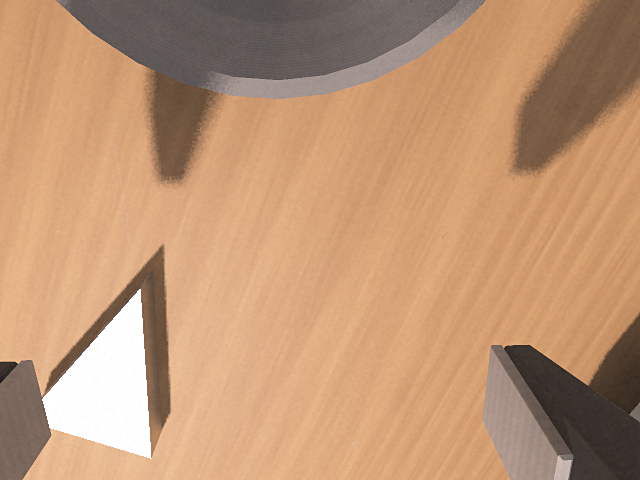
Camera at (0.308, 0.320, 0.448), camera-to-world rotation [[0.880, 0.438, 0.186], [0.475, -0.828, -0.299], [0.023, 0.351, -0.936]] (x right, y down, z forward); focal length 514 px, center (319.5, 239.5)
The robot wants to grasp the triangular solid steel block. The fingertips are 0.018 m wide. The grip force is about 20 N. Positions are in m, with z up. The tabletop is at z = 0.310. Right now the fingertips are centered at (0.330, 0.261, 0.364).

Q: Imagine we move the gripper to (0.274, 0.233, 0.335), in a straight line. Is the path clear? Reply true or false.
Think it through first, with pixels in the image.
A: Path of the gripper's tip: (265, 390) to (14, 311)
Height above the table: 0.054 m to 0.025 m
Nothing is in the way.
Answer: true

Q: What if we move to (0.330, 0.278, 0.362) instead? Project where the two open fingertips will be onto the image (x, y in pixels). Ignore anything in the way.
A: (78, 322) and (535, 307)

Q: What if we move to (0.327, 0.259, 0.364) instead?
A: (28, 397) and (471, 382)
